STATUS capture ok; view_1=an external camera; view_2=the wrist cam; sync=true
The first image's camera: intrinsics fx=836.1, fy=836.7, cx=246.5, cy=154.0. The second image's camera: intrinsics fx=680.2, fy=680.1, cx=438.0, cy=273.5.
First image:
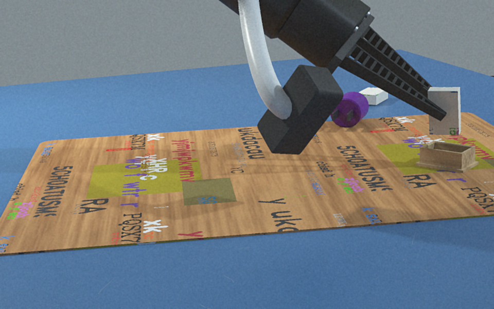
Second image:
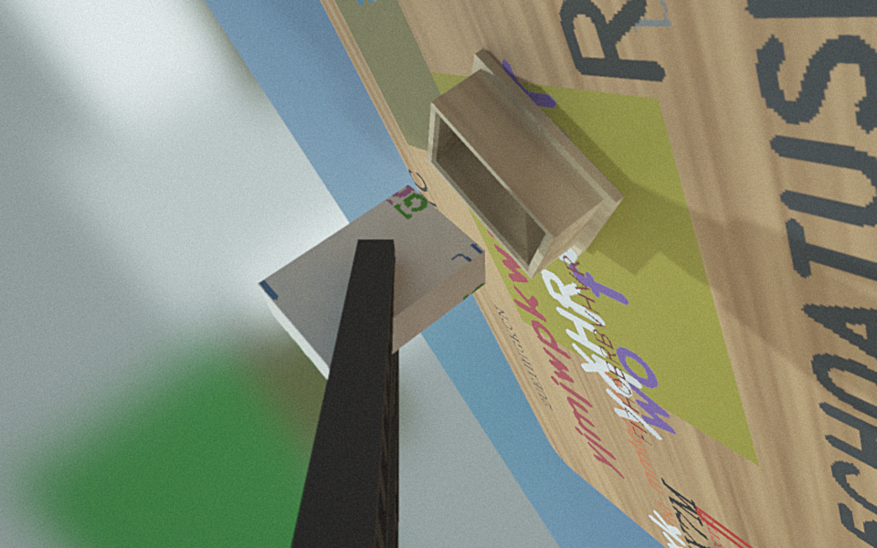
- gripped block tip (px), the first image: [445, 132]
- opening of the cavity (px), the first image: [447, 146]
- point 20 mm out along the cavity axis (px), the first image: [447, 119]
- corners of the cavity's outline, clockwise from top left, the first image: [423, 147], [434, 141], [471, 146], [460, 152]
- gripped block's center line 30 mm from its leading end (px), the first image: [443, 91]
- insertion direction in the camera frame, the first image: [0.05, 0.96, 0.27]
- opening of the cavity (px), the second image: [483, 195]
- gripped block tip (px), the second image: [447, 233]
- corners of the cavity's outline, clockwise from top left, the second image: [437, 115], [544, 233], [526, 268], [433, 162]
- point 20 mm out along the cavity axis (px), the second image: [396, 258]
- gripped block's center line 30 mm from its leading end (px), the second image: [307, 331]
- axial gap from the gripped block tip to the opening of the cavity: 10.1 mm
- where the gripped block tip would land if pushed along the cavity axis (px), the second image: [490, 201]
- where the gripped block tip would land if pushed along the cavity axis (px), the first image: [445, 146]
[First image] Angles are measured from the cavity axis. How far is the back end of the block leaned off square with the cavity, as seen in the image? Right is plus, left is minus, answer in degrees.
-3°
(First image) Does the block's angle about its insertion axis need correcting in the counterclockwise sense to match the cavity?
No.
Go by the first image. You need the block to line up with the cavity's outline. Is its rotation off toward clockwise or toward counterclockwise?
It's off toward counterclockwise.
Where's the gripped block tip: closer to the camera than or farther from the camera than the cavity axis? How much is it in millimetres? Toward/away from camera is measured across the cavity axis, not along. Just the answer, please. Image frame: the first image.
farther, 0.7 mm
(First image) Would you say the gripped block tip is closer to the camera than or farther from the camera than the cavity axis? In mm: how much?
farther, 0.7 mm
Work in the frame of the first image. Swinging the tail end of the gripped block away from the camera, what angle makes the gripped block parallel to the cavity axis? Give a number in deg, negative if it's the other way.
5
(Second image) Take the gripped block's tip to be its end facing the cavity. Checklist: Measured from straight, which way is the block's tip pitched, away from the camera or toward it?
The tip is pitched 6° away from the camera.
